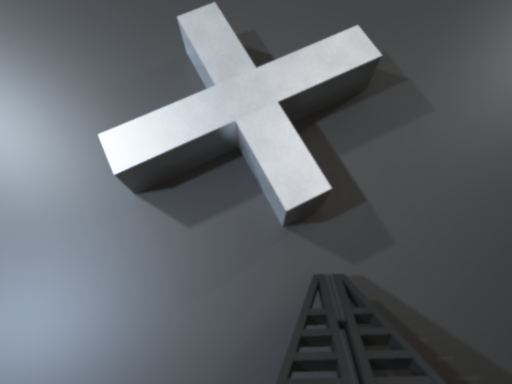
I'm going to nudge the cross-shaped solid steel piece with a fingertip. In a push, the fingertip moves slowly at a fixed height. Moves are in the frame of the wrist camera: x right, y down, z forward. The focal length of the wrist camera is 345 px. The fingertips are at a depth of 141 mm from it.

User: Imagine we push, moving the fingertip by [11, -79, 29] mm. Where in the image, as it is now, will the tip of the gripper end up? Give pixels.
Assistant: [338, 103]

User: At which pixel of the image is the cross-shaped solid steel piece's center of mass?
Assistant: [247, 108]

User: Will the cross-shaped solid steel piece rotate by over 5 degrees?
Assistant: Yes

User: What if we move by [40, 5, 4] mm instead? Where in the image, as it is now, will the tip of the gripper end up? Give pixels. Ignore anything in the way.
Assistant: [423, 289]

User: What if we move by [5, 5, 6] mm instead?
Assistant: [338, 286]
